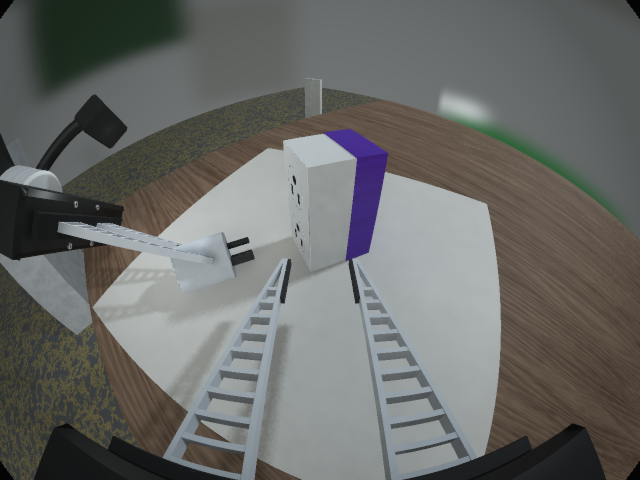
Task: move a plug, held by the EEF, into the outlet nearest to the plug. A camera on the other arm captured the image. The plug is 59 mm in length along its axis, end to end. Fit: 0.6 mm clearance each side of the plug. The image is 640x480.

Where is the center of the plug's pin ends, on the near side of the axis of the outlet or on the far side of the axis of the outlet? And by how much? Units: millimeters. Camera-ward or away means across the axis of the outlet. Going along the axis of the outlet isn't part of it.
Can't tell exactly from this view: somewhere between 11 mm to the near side and 4 mm to the far side. A closer look or another angle would help.
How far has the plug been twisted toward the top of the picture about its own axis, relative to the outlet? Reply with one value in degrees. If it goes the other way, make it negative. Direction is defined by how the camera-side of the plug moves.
40
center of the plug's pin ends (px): (251, 247)
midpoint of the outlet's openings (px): (298, 233)
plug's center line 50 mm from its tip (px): (188, 267)
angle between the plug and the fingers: 29°
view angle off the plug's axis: 89°
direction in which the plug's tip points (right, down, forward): [0.91, -0.29, 0.29]
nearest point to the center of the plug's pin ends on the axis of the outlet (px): (251, 247)
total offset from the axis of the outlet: 0 mm
